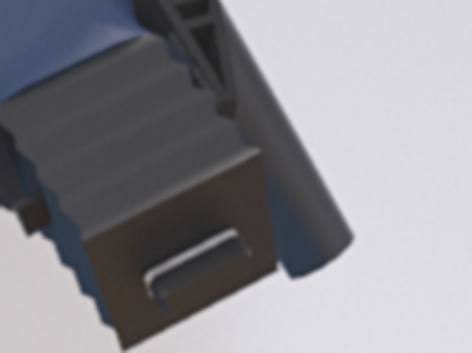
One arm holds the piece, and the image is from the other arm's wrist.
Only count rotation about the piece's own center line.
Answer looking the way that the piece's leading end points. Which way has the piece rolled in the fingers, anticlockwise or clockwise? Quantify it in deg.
Clockwise, 11°
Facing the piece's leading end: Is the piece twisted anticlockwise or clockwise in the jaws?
Anticlockwise
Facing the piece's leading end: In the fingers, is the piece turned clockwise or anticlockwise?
Anticlockwise
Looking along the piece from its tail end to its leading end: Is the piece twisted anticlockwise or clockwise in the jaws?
Clockwise
